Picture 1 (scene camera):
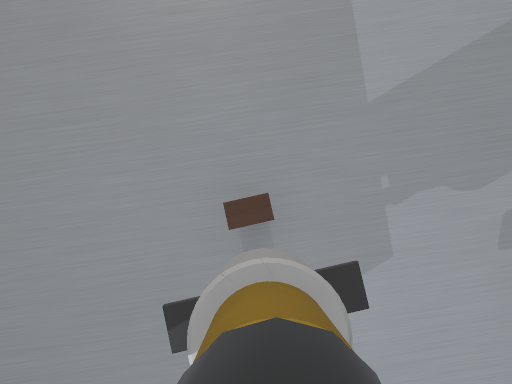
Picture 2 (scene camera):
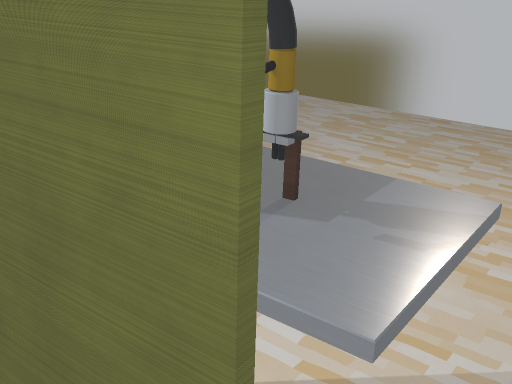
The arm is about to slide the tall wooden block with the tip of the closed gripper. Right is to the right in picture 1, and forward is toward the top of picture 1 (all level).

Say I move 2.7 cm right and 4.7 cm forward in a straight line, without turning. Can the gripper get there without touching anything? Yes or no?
No
